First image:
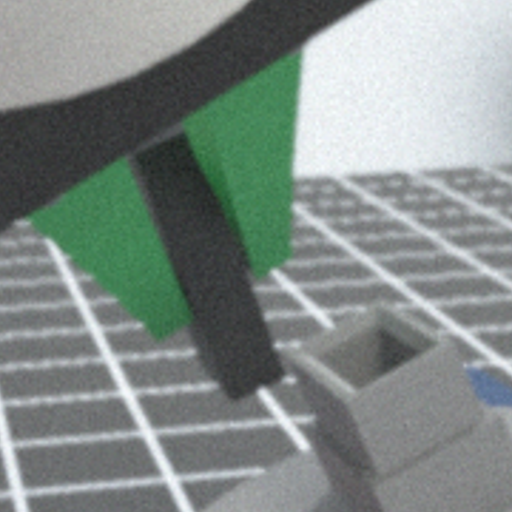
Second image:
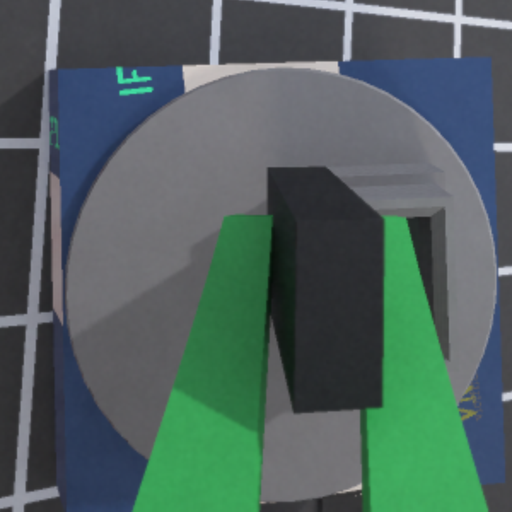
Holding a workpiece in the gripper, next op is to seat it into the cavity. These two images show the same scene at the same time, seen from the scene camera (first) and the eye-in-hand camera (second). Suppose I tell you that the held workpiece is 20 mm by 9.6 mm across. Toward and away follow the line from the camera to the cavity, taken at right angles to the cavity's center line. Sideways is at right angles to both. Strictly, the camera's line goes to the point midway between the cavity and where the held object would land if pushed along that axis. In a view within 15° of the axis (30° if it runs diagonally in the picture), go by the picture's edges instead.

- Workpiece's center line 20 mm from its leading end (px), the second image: [312, 261]
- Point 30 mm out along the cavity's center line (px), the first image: [289, 177]
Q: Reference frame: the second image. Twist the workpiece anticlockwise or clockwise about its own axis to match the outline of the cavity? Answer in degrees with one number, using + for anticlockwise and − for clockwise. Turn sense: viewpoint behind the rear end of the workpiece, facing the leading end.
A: 2
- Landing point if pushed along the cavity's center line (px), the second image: [295, 226]
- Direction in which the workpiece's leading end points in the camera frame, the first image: [0.35, 0.84, 0.42]
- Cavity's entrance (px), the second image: [401, 286]
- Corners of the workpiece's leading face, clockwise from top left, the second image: [267, 167], [325, 166], [324, 289], [265, 291]
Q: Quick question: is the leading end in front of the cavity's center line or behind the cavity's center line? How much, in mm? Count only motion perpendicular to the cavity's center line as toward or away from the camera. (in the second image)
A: In front, 17 mm
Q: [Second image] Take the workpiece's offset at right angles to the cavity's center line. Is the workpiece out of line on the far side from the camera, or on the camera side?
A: On the camera side, 17 mm.
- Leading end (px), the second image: [295, 228]
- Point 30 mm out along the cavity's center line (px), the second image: [445, 359]
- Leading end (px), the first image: [243, 372]
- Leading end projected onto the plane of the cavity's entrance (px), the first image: [248, 382]
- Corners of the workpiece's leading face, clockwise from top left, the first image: [202, 368], [254, 344], [287, 378], [232, 403]
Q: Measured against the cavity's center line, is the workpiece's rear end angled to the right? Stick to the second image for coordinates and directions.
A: Yes
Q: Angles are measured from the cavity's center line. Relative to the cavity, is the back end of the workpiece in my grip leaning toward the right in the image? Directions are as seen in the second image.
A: Yes
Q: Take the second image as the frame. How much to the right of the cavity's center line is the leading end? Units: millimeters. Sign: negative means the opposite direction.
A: -12
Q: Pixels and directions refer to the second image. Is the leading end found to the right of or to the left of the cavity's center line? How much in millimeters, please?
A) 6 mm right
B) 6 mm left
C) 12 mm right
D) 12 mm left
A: D
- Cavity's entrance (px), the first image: [365, 347]
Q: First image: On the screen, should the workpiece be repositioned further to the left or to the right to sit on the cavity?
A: It should be repositioned further to the right.
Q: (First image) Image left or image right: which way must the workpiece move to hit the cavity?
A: Image right
